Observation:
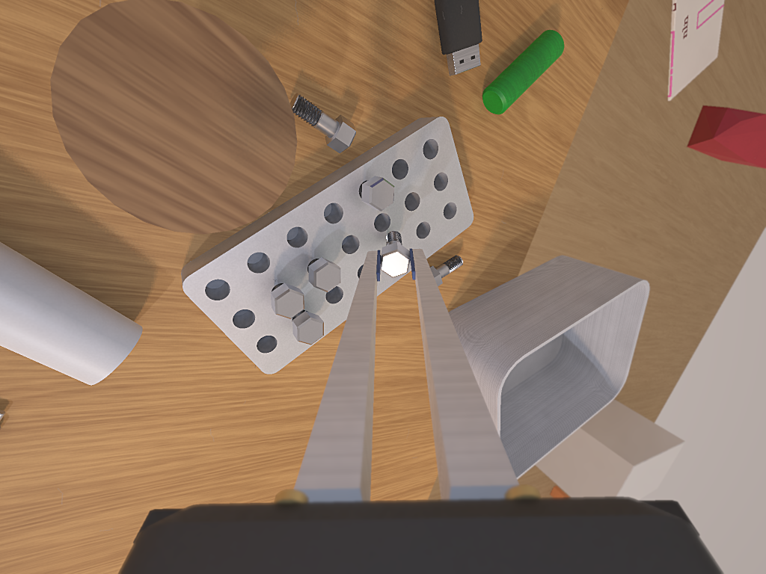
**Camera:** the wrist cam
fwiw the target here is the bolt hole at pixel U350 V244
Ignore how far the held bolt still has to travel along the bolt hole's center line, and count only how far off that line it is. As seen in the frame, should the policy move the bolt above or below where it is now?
Below

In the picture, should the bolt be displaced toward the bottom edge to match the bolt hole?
Yes

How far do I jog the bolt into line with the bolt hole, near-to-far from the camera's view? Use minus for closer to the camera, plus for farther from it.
-18.3 mm

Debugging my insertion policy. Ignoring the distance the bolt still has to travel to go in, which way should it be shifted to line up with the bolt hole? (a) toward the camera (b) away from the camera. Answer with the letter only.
a

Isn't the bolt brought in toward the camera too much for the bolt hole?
No

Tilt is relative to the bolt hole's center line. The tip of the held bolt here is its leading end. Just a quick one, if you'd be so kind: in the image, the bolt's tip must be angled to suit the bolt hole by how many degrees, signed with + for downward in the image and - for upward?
+23°

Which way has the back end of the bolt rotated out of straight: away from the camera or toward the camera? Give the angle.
Toward the camera, 22°

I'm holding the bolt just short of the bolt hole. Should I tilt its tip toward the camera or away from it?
Toward the camera.
